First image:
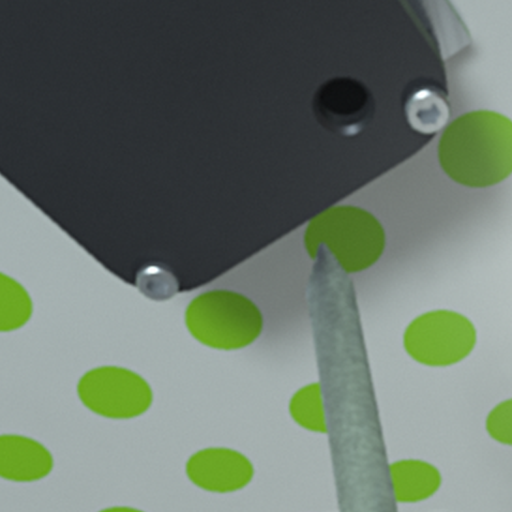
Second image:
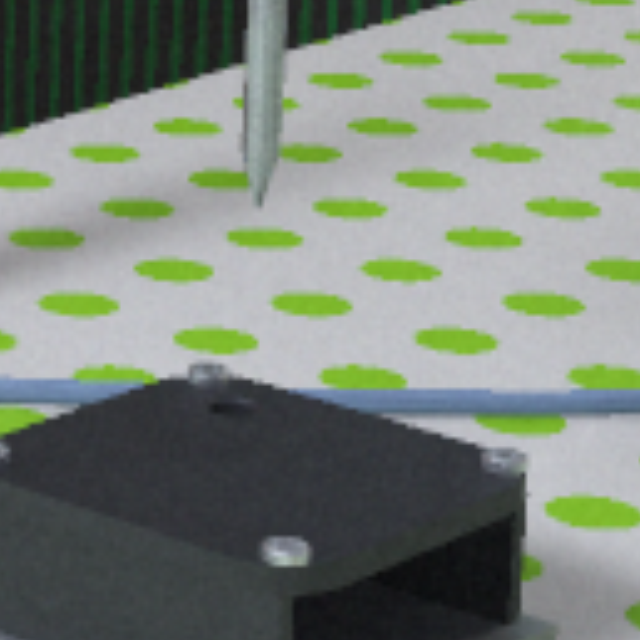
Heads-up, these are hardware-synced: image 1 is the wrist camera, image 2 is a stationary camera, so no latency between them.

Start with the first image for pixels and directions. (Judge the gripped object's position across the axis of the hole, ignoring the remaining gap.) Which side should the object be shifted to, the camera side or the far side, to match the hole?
The camera side, 1.5 mm.

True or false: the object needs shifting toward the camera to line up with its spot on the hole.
True

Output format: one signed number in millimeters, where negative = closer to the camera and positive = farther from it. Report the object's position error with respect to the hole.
1.5

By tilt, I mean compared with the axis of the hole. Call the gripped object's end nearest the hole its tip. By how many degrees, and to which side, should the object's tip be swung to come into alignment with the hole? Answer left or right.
6 degrees, right

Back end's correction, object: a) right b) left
b

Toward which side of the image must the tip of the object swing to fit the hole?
Right

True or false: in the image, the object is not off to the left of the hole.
False

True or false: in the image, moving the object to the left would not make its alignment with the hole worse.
False

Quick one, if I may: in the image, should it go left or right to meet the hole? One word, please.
right

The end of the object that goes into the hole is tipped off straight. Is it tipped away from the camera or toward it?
toward
